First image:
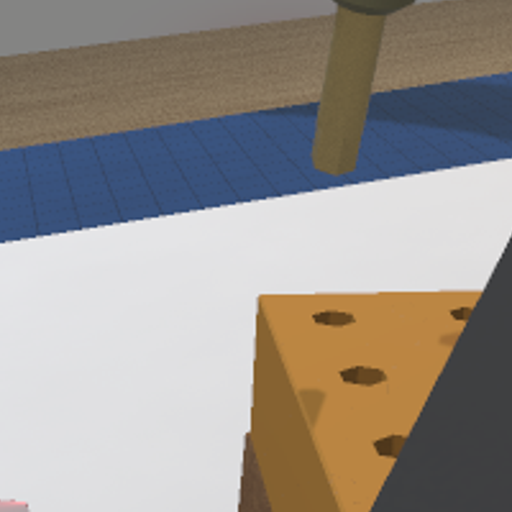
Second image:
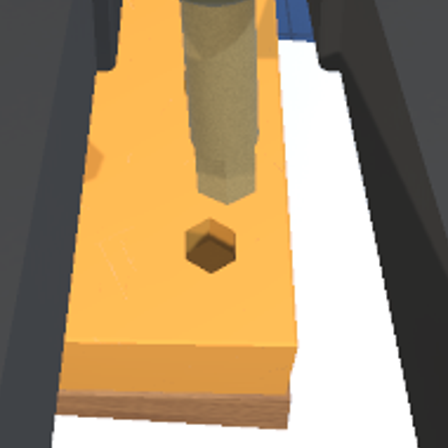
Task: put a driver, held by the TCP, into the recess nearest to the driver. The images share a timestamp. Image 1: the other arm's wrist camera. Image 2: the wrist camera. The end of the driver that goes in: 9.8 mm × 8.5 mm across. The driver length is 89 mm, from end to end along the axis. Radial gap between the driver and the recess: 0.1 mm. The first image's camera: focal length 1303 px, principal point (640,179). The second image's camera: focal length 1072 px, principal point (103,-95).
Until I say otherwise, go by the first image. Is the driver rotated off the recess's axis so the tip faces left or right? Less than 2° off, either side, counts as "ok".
Left

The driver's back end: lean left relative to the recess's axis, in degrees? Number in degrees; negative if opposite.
-6

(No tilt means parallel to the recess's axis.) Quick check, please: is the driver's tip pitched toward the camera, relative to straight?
No

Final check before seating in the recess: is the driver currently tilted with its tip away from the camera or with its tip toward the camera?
It is tilted with its tip 18° away from the camera.

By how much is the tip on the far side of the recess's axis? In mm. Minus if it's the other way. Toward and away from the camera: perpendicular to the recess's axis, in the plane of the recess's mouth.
1.8
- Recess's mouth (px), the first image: (334,318)
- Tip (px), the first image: (332,165)
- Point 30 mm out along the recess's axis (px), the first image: (343,186)
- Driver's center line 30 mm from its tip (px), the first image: (356,41)
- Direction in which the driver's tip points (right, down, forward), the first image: [-0.28, 0.83, 0.49]
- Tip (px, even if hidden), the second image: (226,181)
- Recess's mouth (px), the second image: (210,245)
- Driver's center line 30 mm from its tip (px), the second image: (218,27)
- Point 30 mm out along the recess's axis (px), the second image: (211,177)
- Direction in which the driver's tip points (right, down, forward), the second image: [0.10, 0.82, 0.56]
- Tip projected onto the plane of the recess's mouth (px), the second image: (223,258)
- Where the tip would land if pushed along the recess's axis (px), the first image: (322,315)
